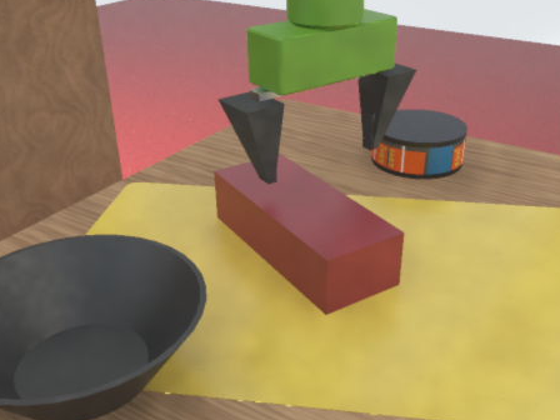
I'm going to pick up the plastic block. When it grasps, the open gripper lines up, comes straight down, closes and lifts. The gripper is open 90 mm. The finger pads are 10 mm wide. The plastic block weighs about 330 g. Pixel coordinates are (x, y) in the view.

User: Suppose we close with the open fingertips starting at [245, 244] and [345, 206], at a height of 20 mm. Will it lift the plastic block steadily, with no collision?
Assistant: Yes
